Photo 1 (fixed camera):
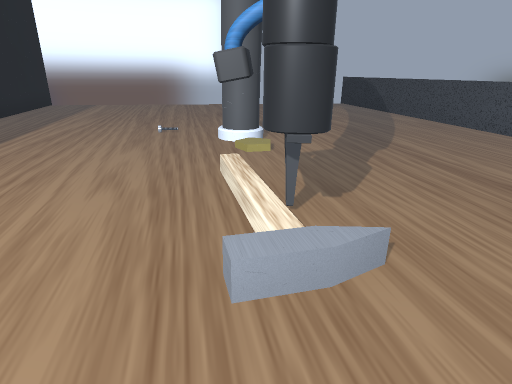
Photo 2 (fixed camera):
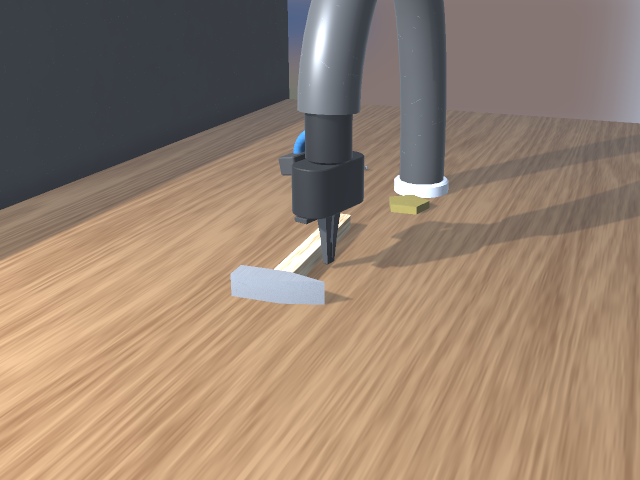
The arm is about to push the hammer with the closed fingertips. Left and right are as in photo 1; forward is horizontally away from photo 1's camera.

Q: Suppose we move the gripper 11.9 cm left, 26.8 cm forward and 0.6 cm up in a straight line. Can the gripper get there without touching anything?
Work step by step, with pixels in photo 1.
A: Path of the gripper's tip: [289, 203] to [204, 139]
Height above the table: 0.7 cm to 1.3 cm
After 7.6 cm, a finger hits the hammer at [252, 169].
Answer: No.
